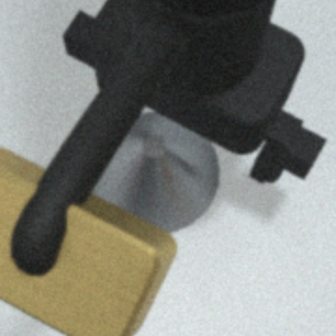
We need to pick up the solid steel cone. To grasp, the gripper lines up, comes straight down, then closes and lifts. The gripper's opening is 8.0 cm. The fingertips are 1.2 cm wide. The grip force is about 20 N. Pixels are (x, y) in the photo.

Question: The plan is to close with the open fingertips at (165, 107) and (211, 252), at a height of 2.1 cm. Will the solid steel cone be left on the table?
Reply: Yes
